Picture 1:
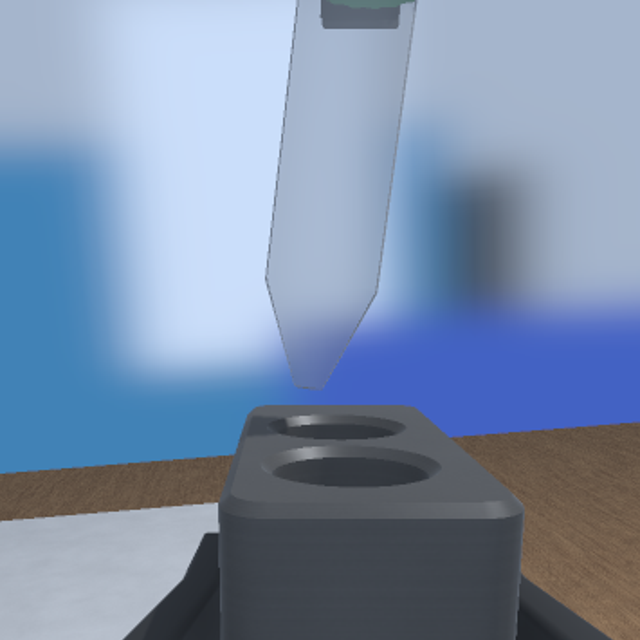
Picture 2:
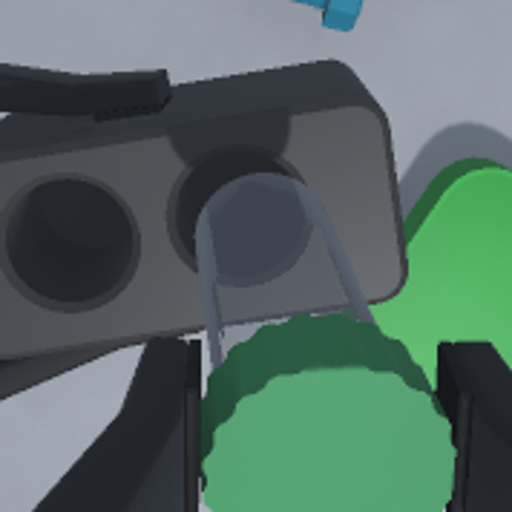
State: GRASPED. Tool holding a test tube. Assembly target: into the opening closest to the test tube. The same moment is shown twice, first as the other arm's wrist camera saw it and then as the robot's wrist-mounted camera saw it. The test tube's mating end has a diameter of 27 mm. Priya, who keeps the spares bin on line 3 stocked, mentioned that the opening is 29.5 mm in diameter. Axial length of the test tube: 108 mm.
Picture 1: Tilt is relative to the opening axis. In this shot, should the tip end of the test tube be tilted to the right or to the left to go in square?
It should be tilted to the right.

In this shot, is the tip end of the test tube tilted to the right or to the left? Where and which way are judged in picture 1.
It's tilted to the left.

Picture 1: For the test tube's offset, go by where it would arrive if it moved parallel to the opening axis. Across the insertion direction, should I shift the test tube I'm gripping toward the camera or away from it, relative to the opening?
I should shift it toward the camera.

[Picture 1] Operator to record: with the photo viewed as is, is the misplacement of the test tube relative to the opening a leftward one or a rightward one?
Leftward

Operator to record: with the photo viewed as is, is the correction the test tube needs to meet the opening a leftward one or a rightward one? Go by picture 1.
Rightward

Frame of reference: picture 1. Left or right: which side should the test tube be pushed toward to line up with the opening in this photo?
right

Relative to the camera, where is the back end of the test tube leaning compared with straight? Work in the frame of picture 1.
Away from the camera
